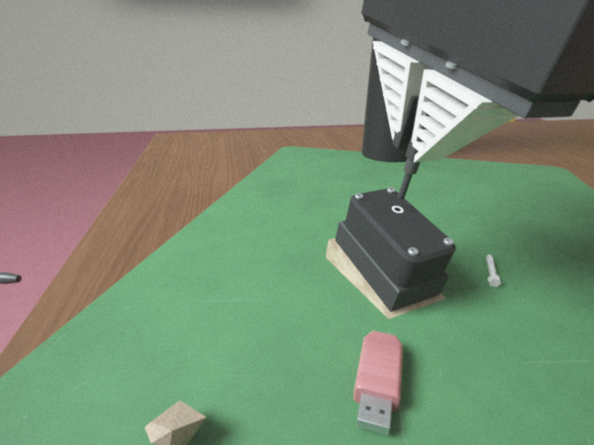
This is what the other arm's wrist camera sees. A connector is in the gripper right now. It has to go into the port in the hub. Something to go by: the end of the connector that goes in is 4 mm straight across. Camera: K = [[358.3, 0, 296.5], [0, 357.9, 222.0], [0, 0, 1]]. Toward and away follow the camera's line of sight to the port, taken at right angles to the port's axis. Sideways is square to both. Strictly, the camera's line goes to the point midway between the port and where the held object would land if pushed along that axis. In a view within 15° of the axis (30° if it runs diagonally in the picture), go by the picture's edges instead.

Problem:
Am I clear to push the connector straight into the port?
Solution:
Yes. It's lined up and straight, so slide it straight in.
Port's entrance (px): [397, 209]
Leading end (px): [400, 198]
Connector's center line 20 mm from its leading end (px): [411, 167]
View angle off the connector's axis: 59°
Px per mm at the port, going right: 1.8
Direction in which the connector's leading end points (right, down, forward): [-0.10, 0.77, 0.62]
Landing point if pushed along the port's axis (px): [396, 208]
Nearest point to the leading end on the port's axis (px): [401, 198]
